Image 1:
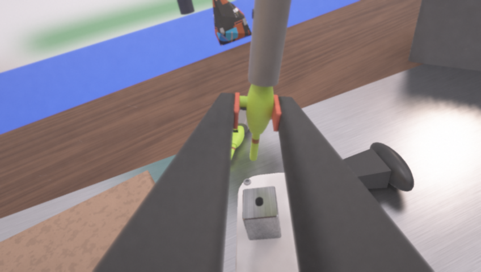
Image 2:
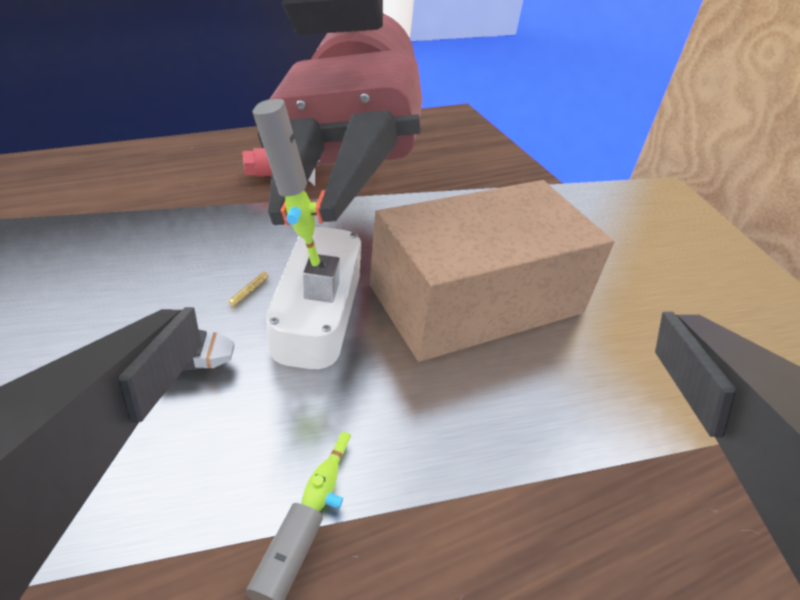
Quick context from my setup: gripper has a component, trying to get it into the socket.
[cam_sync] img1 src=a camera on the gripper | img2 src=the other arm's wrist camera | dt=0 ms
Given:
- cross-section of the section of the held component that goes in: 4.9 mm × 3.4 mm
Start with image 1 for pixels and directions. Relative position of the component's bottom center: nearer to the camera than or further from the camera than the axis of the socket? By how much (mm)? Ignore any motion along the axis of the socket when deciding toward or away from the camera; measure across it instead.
15.0 mm further
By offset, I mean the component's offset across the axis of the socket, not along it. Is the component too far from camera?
Yes
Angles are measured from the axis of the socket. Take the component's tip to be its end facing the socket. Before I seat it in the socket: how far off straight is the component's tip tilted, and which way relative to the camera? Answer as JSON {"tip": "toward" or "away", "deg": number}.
{"tip": "away", "deg": 2}
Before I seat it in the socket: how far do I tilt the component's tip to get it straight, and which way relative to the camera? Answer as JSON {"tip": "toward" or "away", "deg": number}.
{"tip": "toward", "deg": 2}
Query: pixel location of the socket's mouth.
(259, 201)
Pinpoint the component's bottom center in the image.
(253, 157)
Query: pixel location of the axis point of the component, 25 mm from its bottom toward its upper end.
(258, 111)
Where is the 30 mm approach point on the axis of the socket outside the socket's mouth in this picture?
(248, 151)
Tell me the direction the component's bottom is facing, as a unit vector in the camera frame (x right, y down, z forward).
[-0.06, 0.79, 0.61]
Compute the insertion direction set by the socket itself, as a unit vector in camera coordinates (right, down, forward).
[0.18, 0.78, 0.60]
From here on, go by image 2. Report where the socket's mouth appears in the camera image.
(321, 264)
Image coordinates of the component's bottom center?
(315, 263)
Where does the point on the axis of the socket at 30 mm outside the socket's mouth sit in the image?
(321, 214)
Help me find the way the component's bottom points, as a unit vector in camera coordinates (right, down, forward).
[0.15, 0.75, 0.64]
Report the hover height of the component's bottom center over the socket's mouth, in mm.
13.1
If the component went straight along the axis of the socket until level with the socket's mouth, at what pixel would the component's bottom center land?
(316, 284)
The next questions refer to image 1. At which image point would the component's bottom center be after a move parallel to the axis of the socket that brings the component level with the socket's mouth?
(257, 176)
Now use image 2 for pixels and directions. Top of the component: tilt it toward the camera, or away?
Toward
